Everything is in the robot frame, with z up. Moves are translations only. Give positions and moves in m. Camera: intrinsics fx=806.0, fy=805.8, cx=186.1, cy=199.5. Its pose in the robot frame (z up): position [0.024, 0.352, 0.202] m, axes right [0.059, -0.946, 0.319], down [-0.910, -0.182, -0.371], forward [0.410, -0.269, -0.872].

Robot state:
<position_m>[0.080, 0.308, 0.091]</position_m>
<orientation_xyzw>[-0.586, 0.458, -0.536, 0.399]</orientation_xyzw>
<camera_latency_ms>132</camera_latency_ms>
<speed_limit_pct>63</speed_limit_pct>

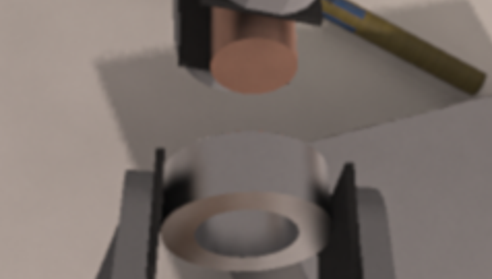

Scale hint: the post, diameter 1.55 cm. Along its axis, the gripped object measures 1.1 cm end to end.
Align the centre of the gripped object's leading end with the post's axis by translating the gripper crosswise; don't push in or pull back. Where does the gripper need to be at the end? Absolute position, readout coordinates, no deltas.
[0.080, 0.307, 0.093]
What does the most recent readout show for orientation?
[-0.586, 0.458, -0.536, 0.399]
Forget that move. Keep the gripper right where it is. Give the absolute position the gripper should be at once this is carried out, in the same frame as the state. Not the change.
[0.080, 0.308, 0.091]
